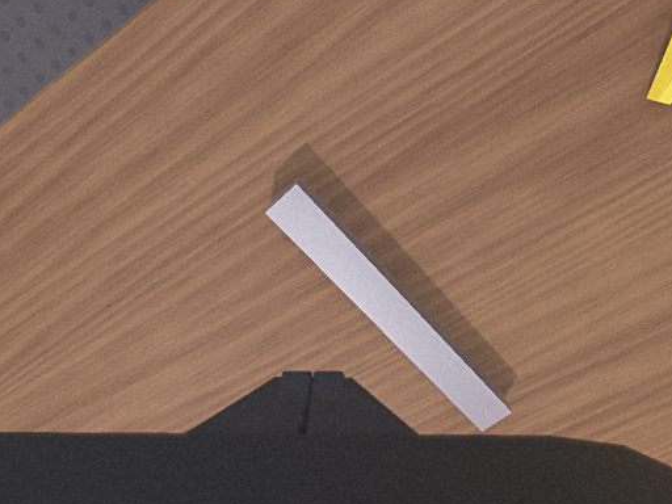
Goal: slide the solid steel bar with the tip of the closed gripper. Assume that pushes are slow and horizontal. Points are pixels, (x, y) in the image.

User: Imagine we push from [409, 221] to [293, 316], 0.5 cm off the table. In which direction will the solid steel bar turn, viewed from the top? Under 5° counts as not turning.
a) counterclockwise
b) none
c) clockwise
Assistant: a
